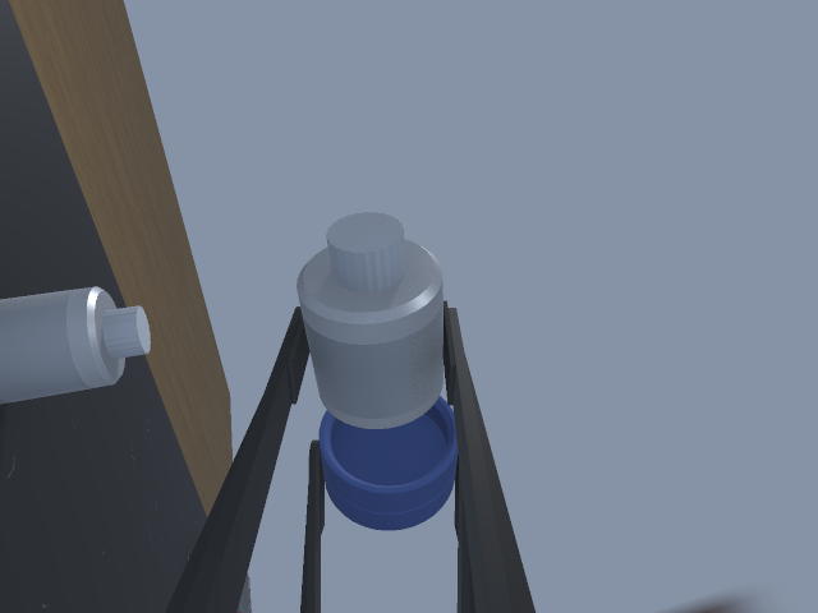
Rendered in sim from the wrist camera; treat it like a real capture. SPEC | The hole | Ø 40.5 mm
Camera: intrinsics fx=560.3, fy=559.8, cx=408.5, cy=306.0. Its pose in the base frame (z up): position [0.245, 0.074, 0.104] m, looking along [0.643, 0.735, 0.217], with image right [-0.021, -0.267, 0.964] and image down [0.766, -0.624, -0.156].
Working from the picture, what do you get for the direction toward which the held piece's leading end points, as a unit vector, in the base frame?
[1.00, -0.03, 0.06]
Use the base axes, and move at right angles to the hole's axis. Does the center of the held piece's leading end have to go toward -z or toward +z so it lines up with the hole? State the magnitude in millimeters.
+z, 2 mm
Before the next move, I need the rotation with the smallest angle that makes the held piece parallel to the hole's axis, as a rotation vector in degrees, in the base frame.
[0, 3, 2]
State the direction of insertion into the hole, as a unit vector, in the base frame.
[1.00, 0.00, 0.01]
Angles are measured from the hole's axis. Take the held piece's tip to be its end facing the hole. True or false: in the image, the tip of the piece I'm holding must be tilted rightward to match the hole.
False
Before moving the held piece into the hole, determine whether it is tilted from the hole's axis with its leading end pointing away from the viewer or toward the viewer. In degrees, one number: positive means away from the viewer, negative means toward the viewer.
-1
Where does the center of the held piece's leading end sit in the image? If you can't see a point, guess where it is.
(381, 383)
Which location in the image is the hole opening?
(389, 429)
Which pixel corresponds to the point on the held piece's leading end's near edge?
(381, 427)
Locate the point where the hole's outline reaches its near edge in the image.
(390, 482)
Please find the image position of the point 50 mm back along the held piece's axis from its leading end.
(367, 249)
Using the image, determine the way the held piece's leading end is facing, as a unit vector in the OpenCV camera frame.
[0.04, 0.77, 0.63]
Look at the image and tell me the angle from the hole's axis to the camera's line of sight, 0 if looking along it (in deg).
37°
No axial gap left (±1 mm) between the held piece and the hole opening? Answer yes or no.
No
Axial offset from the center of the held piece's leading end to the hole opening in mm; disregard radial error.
23 mm
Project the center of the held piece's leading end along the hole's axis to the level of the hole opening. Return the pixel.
(382, 430)
